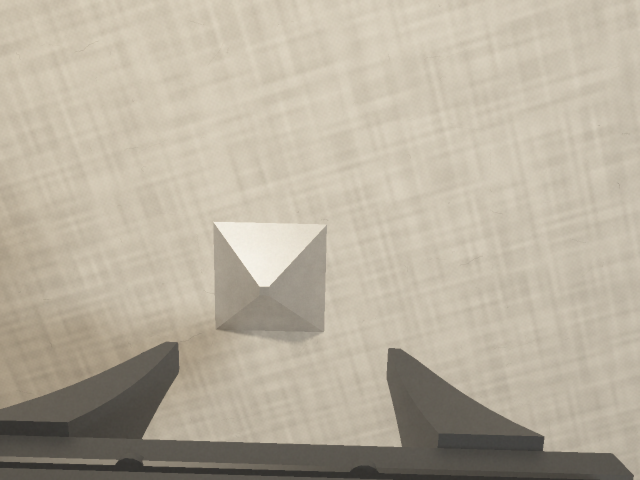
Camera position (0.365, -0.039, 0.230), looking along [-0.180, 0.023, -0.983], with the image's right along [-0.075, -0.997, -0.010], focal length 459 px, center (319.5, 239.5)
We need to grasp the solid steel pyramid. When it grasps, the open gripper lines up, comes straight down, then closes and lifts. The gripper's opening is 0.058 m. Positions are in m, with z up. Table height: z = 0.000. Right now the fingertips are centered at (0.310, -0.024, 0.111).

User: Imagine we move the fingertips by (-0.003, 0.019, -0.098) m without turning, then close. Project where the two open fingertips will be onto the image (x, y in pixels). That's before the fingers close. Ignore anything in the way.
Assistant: (204, 279) and (322, 283)

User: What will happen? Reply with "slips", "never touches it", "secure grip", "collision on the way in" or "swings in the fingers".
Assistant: slips

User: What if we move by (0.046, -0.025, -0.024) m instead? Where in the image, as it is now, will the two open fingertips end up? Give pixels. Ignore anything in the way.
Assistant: (262, 179) and (449, 184)

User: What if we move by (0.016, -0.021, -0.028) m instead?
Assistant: (262, 270) and (438, 275)

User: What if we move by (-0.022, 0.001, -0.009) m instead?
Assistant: (195, 410) and (384, 416)

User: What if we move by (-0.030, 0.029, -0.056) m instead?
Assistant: (159, 371) and (300, 375)

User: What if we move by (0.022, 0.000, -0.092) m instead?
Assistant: (234, 228) and (358, 231)

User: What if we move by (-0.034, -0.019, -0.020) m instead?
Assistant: (267, 422) and (441, 427)

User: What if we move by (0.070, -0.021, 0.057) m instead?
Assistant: (132, 26) and (590, 38)
